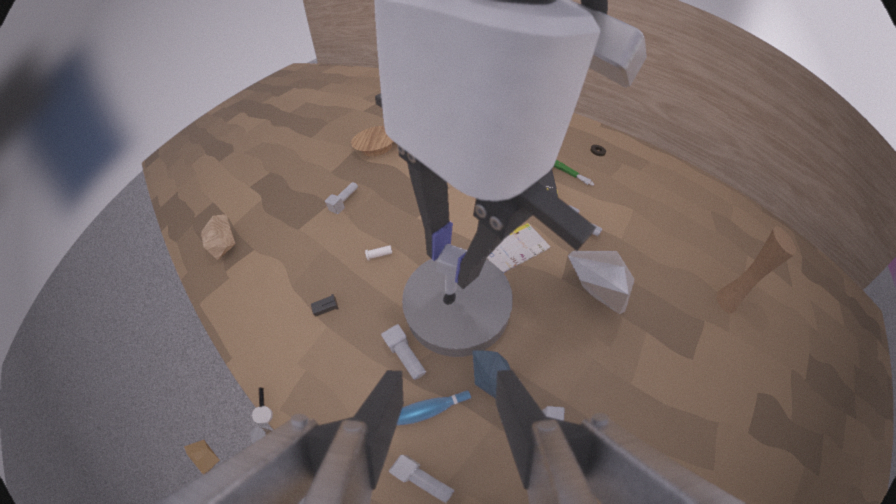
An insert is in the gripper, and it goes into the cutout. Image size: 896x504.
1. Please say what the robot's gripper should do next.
Swing the insert's tail end 4 degrees left and 2 degrees farther from the camera, pivoting on its leading end. Twist it 2 degrees clockwise, as seen from its tail end. Shift the insert 1 mm left and 1 mm farther from the camera. Then push it straight in.

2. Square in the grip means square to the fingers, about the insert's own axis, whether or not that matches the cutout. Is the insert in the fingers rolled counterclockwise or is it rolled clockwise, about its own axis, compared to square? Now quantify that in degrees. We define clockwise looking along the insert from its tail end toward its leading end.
Counterclockwise, 24 degrees

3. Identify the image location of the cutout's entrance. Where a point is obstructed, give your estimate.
(449, 297)

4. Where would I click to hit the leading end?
(450, 288)

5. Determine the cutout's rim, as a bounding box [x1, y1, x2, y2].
[443, 291, 456, 304]

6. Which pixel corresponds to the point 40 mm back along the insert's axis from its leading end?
(452, 257)

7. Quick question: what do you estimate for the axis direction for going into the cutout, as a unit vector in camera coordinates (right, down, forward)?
[0.05, 0.61, 0.79]

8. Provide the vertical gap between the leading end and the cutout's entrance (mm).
16 mm

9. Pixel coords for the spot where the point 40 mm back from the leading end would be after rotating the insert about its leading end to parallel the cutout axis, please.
(447, 256)

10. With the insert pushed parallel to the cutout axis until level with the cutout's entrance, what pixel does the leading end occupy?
(451, 299)
